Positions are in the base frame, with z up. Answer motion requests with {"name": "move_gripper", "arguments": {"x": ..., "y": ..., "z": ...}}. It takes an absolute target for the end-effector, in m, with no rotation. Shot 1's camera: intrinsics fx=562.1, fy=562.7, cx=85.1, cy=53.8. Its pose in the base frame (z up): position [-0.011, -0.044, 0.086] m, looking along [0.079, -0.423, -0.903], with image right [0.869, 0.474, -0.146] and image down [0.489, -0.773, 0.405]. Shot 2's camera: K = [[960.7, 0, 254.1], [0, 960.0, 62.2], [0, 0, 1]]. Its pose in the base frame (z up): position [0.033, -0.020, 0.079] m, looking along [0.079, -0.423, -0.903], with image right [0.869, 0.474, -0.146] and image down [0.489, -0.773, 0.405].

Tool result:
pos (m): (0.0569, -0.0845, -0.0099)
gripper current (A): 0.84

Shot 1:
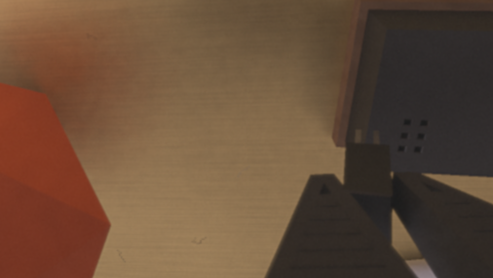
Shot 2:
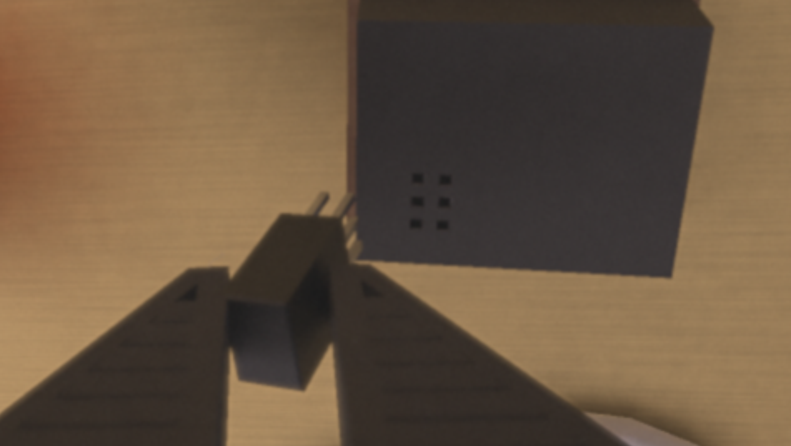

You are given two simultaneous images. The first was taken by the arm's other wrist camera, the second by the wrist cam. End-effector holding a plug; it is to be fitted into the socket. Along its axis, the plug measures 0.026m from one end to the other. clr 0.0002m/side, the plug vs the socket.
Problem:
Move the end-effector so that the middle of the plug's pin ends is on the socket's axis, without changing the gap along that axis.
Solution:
{"name": "move_gripper", "arguments": {"x": 0.0669, "y": -0.0789, "z": -0.0099}}
